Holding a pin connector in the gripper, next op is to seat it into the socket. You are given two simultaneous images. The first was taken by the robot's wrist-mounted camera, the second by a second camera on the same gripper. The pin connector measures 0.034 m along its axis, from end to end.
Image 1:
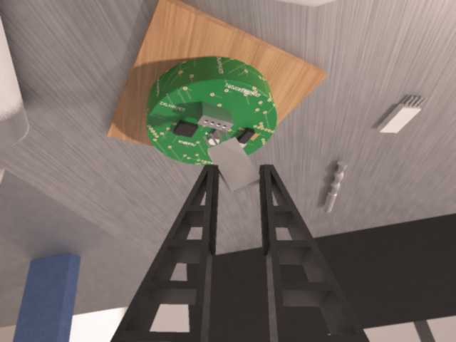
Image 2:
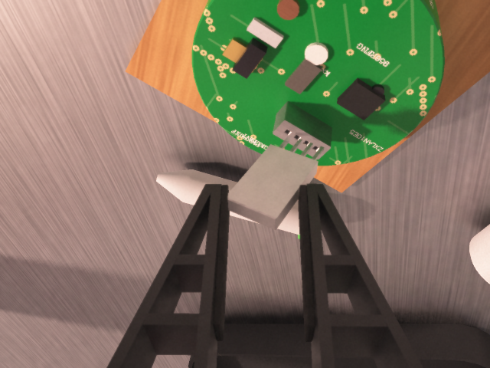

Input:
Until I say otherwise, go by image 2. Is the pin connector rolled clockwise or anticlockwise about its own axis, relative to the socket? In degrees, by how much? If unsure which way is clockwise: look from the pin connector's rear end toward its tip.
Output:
Anticlockwise, 32°

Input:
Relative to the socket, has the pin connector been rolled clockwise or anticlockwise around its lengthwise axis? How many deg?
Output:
Anticlockwise, 32°

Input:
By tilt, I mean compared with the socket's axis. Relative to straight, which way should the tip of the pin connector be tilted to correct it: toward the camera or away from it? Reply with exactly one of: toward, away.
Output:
toward

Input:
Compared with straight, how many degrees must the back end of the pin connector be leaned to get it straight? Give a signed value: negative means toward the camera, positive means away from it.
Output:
+3°

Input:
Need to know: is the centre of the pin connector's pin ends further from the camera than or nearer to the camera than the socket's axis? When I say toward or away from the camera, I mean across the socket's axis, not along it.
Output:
Nearer
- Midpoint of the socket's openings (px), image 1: (215, 123)
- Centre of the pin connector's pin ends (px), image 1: (213, 132)
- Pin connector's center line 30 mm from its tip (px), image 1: (242, 180)
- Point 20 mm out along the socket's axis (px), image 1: (219, 156)
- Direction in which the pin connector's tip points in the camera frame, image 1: [-0.46, -0.78, 0.42]
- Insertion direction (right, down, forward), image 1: [-0.12, -0.84, 0.52]
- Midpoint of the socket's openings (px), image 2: (301, 140)
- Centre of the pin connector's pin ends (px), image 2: (306, 142)
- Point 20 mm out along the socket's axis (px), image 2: (295, 188)
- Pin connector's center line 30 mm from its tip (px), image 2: (256, 205)
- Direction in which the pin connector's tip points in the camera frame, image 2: [0.50, -0.60, 0.63]
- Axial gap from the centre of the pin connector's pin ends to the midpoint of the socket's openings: 3.5 mm
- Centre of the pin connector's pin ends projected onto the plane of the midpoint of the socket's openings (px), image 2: (307, 134)
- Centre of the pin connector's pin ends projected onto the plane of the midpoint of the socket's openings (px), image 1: (213, 127)
